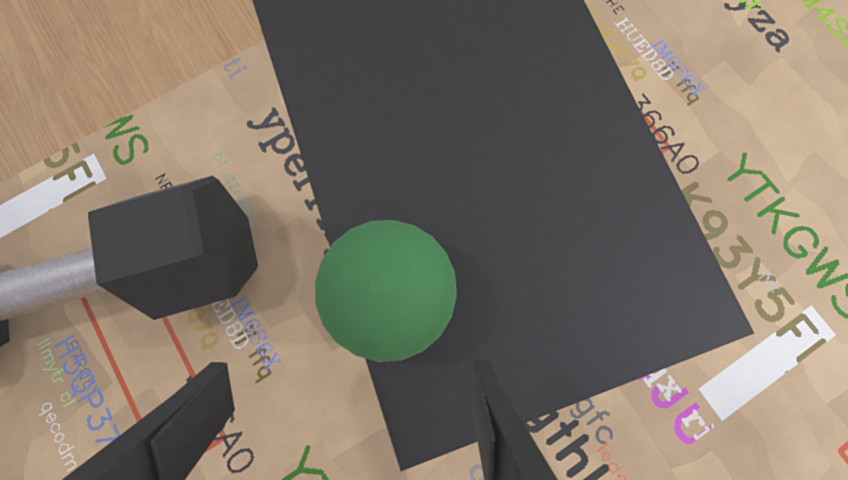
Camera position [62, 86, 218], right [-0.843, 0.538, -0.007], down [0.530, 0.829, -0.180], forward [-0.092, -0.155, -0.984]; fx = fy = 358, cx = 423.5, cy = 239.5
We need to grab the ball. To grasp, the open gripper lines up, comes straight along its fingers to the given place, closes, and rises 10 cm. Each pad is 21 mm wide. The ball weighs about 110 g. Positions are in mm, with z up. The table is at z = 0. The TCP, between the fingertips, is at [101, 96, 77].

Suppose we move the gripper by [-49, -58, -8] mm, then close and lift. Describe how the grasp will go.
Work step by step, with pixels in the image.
Open fingertips: [281, 198] and [489, 196]
Their height above the table: 69 mm
Way in: clear.
Between the pads: nothing. They close 7 mm to the side of it.
Answer: The fingers miss it, and close on air.

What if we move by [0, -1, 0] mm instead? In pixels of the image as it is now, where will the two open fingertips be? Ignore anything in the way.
[230, 384] and [470, 382]

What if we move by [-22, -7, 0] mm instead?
[274, 339] and [509, 337]

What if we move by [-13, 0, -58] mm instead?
[310, 348] and [478, 347]

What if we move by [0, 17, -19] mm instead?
[274, 413] and [489, 411]
